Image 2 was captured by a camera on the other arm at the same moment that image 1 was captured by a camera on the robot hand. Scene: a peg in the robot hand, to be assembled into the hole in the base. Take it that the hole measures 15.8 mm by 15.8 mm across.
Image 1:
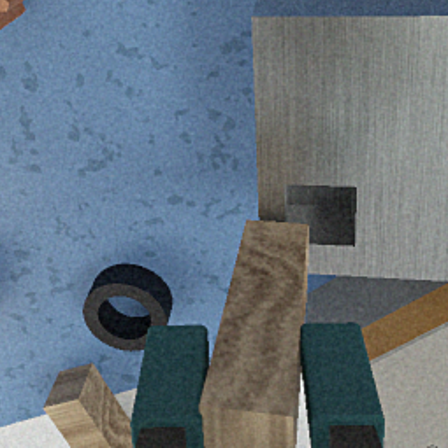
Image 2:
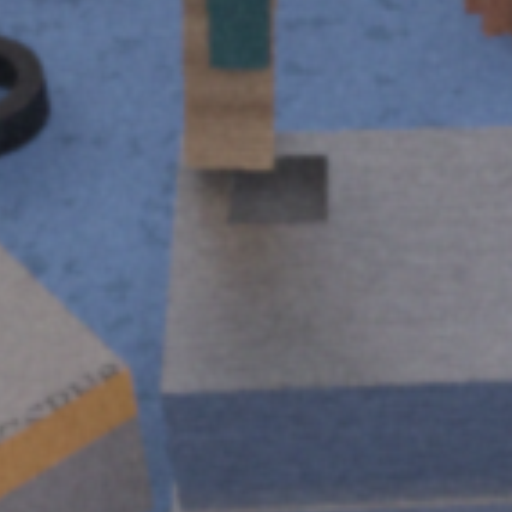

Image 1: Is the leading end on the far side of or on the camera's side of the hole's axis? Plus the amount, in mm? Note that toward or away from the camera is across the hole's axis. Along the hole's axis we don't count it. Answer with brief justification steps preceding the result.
Image 1: leading end at (277, 248), hole at (320, 215)
Image 2: leading end at (230, 140), hole at (279, 189)
Let g be the gap along the axis, d the offset away from image 1's camera, and s the offset to the right in image 1
s ≈ -9.4 mm
In image 1 it looks 7.4 mm out along the axis: 0.6 g + 0.8 d + 0.04 s = 7.4
In image 2 it looks -7.0 mm across the axis (right is positive): -0.99 d - 0.11 s = -7.0
Solving: g = 2.1 mm, d = 8.1 mm
=> far side, 8.1 mm
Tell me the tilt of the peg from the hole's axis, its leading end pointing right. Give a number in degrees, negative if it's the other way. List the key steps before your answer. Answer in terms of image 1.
Leading end at (277, 248)
30 mm back along its center line: (261, 349)
If it were straight, that would be at (268, 360)
The difference has a component of 7.2 px left
At about 5.58 px/mm, that's 7.2 / 5.58 = 1.3 mm
Its tail end leans asin(1.3 / 30) = 2° that way, so its leading end points right
=> 2
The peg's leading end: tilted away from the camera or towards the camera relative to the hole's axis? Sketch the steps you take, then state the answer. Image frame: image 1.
Leading end at (277, 248)
30 mm back along its center line: (261, 349)
If it were straight, that would be at (268, 360)
The difference has a component of 9.7 px towards the camera
At about 4.2 px/mm, that's 9.7 / 4.2 = 2.3 mm
Its tail end leans asin(2.3 / 30) = 4° that way, so its leading end points away from the camera
=> away
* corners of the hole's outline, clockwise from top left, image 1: (283, 184), (356, 186), (355, 246), (285, 243)
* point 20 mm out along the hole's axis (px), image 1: (321, 280)
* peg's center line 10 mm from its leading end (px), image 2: (230, 92)
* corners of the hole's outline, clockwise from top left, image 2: (231, 157), (328, 154), (328, 221), (227, 224)
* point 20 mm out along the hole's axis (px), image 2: (270, 95)
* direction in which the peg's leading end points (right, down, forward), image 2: [-0.13, 0.73, 0.67]
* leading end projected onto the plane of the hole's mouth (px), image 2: (232, 150)
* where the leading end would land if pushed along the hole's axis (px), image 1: (277, 242)
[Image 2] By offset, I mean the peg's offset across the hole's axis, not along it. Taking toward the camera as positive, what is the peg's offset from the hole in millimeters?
-10.3 mm
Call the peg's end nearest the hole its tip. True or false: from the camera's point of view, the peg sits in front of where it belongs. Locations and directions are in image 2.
False
